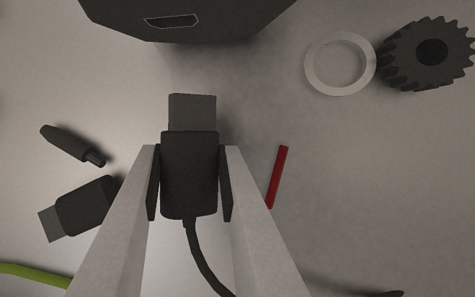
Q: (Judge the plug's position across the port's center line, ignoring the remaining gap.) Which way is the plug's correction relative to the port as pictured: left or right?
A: Left

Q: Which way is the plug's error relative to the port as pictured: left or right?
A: Right

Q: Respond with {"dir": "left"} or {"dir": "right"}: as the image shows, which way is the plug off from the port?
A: {"dir": "right"}

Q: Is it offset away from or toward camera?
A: Away

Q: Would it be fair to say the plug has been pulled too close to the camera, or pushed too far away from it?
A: pushed
